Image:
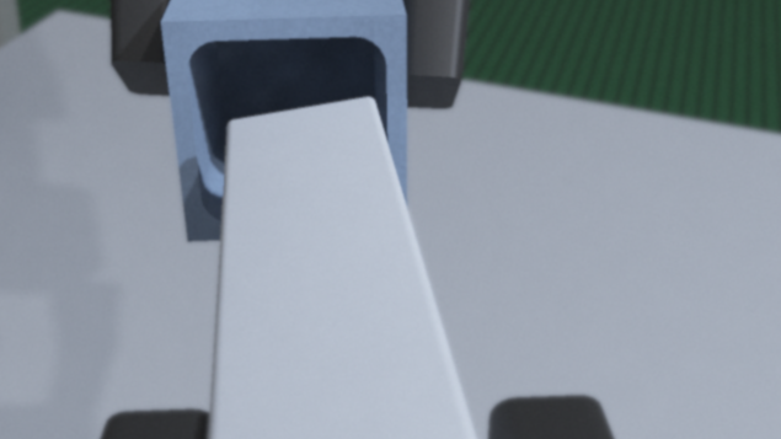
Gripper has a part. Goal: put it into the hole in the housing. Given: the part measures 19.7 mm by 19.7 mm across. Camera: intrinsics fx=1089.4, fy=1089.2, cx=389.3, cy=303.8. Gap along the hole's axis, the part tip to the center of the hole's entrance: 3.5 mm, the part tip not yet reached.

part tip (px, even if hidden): (312, 175)
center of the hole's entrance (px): (291, 133)
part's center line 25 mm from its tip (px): (323, 258)
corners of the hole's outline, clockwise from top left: (184, 41), (386, 35), (389, 217), (203, 224)
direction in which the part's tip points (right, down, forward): [-0.11, -0.48, 0.87]
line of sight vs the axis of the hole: 21°
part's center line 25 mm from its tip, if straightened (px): (312, 260)
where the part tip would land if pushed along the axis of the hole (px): (312, 166)
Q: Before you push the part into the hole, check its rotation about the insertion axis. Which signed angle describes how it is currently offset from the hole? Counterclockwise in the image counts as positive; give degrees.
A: +7°
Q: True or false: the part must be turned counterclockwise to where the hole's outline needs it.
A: False
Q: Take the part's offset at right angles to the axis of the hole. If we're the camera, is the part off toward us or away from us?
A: away from us
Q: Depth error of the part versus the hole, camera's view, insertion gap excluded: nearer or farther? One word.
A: farther
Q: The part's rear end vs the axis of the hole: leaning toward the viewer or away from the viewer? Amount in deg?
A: toward, 1°
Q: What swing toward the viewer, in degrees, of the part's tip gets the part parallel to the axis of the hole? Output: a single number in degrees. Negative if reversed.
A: 1
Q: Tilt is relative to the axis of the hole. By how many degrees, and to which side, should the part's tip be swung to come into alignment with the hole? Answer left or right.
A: 3 degrees, right
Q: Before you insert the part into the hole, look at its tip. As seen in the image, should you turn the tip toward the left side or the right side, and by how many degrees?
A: The right side, 3 degrees
